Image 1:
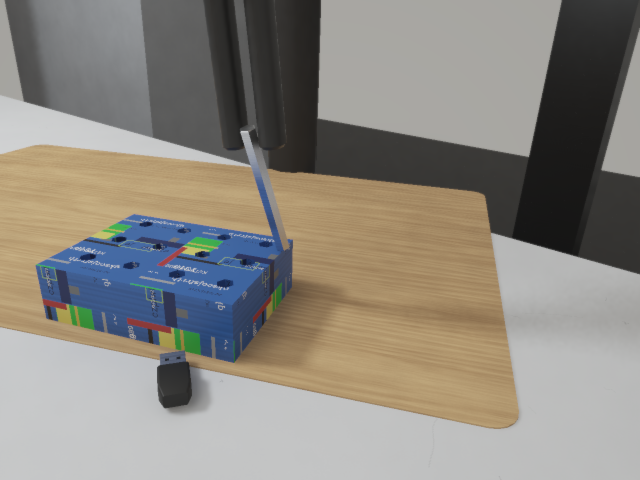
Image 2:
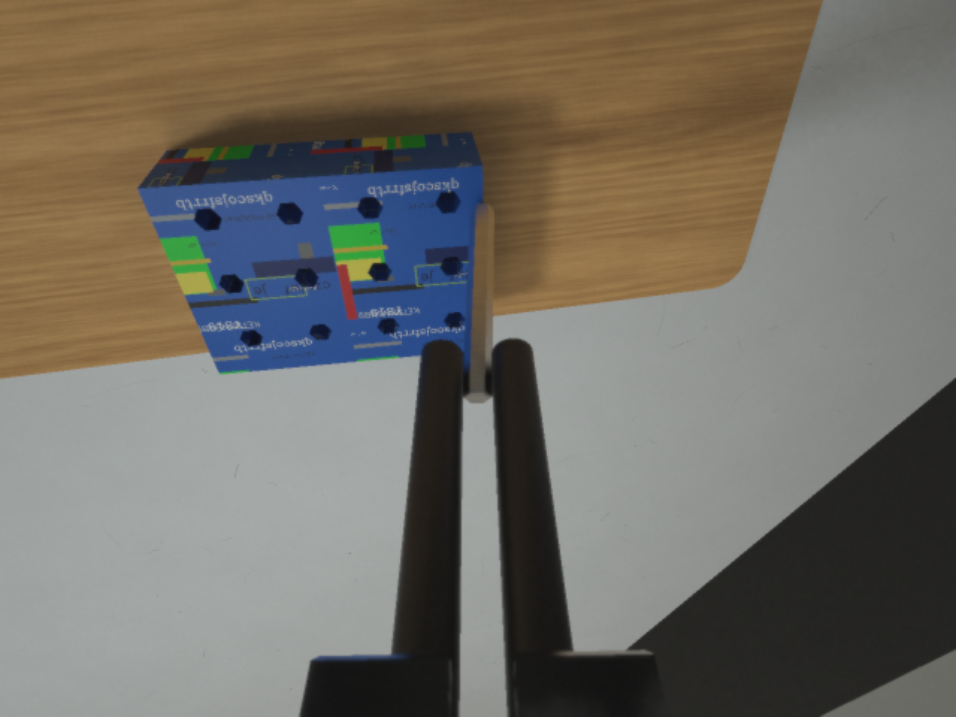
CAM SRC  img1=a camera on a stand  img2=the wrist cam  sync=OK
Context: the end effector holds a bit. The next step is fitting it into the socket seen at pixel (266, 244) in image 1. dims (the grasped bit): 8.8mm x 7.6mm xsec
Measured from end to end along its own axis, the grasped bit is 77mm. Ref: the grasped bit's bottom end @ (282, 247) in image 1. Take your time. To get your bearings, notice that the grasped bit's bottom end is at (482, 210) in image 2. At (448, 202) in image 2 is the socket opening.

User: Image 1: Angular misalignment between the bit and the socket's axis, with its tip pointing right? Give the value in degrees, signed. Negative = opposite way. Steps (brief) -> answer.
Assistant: Tip at (282, 247)
50 mm back along its center line: (261, 174)
If it were straight, that would be at (283, 165)
The difference has a component of 22.6 px left
At about 1.85 px/mm, that's 22.6 / 1.85 = 12.2 mm
Its back end leans asin(12.2 / 50) = 14° that way, so its tip points right
Answer: +14
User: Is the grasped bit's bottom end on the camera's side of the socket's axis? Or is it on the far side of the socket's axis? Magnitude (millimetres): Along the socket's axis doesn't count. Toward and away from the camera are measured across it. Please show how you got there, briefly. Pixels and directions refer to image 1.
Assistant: Image 1: tip at (282, 247), socket at (266, 244)
Image 2: tip at (482, 210), socket at (448, 202)
Let g be the gap along the axis, d the offset away from image 1's camera, and s the offset to the right in image 1
s ≈ 10.1 mm
In image 1 it looks -1.9 mm out along the axis: 0.91 g + 0.41 d - 0.01 s = -1.9
In image 2 it looks 5.0 mm out along the axis: 0.44 g - 0.87 d - 0.23 s = 5.0
Solving: g = 1.5 mm, d = -7.7 mm
Answer: camera's side, 7.7 mm
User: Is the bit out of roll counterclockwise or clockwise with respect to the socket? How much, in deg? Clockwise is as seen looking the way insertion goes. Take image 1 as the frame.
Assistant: 0 deg
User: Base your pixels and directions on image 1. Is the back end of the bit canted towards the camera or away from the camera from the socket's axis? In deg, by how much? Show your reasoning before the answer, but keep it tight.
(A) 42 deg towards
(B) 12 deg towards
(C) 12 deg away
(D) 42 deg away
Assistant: If it were straight, the bit would be seen about 66° from end-on
It's seen about 54° from end-on
Its back end leans 66 - 54 = 12° towards the camera, so its tip points away from the camera
Answer: B
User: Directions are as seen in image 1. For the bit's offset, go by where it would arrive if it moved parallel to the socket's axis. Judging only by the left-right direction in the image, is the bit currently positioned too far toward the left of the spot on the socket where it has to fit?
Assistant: No
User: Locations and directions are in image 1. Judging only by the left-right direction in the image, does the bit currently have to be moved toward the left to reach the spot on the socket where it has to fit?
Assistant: Yes
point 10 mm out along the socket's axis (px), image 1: (265, 228)
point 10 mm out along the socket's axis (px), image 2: (450, 215)
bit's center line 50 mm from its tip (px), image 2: (479, 322)
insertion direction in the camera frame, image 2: [-0.13, -0.65, 0.75]
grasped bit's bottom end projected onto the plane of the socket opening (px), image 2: (481, 208)
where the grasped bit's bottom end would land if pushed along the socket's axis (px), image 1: (282, 249)
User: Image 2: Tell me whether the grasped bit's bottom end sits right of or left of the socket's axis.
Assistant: right
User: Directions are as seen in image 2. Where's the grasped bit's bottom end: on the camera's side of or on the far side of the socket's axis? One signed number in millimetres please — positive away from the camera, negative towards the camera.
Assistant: +5.6
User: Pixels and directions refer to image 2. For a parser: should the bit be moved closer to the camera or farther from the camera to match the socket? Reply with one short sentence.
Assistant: It should be moved closer to the camera.
